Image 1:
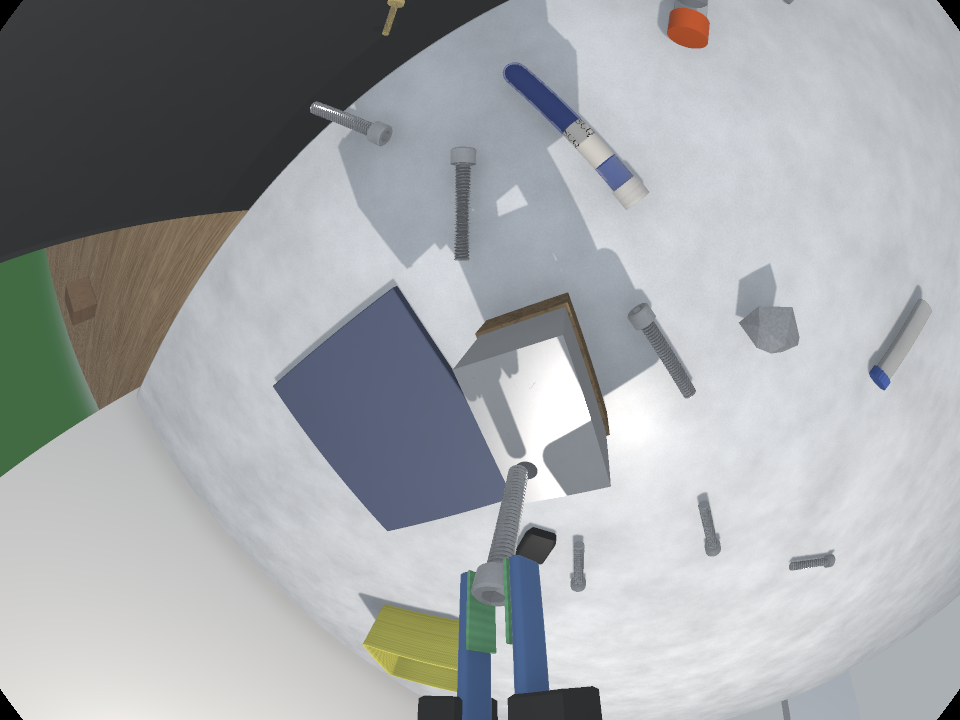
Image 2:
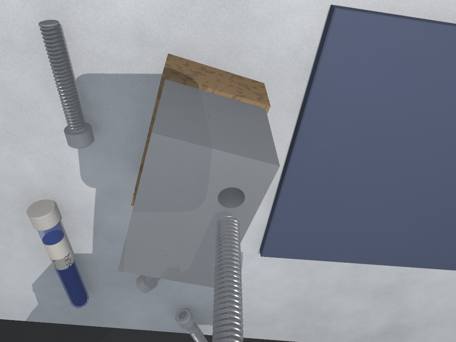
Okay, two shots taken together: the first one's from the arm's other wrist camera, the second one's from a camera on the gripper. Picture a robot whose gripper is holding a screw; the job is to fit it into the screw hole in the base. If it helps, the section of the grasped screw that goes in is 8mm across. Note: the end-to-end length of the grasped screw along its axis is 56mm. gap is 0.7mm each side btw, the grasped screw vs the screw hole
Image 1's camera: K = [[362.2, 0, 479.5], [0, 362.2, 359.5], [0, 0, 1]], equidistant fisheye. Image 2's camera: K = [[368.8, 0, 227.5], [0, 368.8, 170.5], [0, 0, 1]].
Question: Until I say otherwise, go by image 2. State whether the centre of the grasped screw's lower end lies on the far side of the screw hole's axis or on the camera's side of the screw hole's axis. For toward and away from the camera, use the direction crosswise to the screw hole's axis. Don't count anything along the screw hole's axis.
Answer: far side
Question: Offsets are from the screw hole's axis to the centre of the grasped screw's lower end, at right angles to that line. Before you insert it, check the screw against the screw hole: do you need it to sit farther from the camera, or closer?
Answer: Closer
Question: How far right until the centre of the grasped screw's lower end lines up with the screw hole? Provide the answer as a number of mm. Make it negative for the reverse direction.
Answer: 1.6
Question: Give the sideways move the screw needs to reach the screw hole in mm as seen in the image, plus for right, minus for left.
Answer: +1.6 mm
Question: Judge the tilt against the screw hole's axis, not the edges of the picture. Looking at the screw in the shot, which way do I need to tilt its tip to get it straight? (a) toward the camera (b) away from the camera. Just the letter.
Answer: a
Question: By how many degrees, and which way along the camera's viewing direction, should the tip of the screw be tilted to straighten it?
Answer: 2° toward the camera
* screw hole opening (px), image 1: (526, 470)
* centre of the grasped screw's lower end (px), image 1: (518, 472)
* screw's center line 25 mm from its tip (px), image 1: (509, 518)
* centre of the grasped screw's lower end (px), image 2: (227, 223)
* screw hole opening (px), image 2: (231, 197)
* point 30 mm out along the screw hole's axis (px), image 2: (235, 268)
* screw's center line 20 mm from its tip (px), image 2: (227, 270)
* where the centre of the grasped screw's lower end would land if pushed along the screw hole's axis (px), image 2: (227, 208)
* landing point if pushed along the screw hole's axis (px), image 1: (521, 460)
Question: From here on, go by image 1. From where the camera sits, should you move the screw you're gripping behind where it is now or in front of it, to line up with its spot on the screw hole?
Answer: Behind
